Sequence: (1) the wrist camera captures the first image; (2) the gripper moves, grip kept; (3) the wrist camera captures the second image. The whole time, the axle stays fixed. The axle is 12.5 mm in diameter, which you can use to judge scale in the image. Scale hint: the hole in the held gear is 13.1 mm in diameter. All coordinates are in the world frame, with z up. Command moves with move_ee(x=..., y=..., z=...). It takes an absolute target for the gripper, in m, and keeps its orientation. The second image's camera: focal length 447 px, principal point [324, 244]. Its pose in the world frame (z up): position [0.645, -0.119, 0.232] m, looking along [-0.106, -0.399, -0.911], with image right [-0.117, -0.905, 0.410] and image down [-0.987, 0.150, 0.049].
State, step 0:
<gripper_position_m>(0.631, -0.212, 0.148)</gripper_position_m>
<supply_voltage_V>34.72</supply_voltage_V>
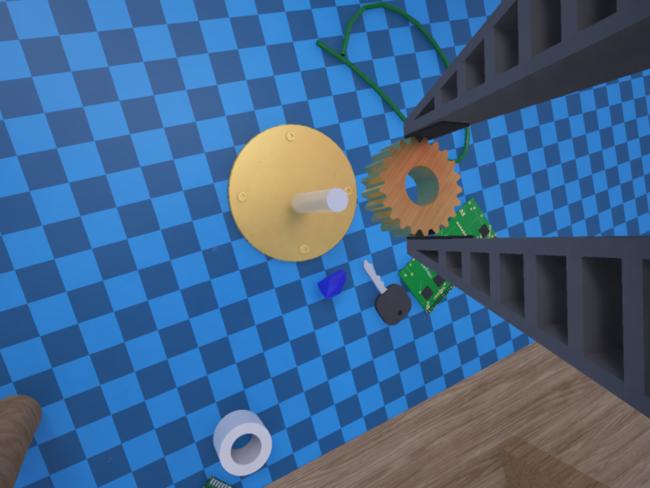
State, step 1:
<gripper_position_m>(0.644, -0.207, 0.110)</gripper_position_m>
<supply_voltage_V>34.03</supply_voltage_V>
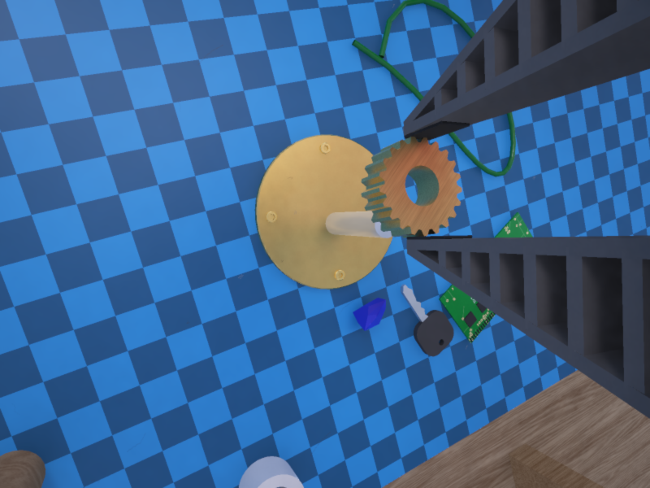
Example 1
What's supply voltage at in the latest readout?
34.03 V
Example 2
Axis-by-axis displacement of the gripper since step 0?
(0.013, 0.005, -0.038)
